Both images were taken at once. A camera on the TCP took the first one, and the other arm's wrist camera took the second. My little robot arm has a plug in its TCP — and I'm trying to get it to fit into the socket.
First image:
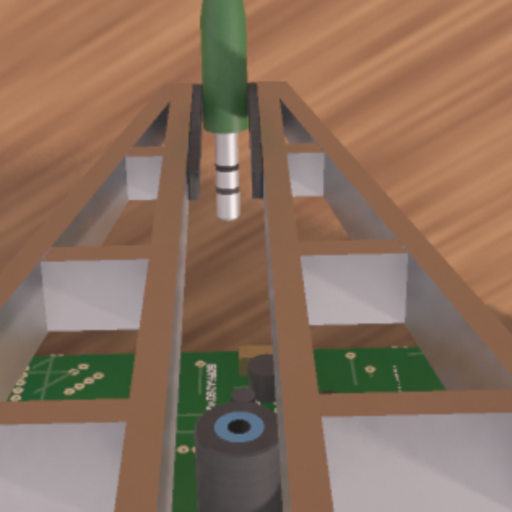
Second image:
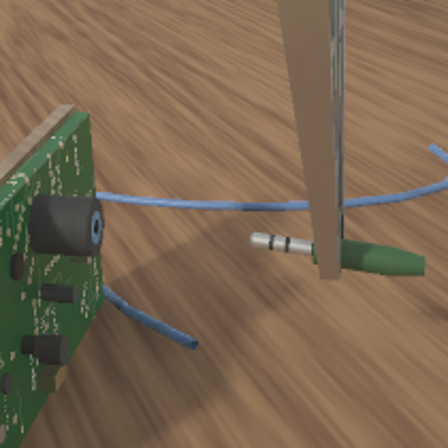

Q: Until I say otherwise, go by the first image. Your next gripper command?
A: Tilt the plug's rear end 6 deg towards the camera, pivoting on its tip. Move the plug 0.9 mm right and 0.9 mm towards the camera. Then slide it straight in.
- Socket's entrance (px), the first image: (239, 426)
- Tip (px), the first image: (228, 217)
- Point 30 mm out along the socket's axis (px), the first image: (235, 261)
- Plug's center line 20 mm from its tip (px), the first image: (224, 87)
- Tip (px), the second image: (251, 239)
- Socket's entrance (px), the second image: (96, 227)
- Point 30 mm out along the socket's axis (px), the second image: (220, 235)
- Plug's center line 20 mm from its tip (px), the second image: (341, 253)
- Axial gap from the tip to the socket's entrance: 36.9 mm
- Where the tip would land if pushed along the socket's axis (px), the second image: (97, 229)
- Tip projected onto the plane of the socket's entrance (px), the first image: (233, 423)
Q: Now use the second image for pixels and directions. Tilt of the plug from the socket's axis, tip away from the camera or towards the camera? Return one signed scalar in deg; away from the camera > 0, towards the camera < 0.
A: -2
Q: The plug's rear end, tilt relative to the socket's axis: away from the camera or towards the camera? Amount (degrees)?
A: Away, 2 deg
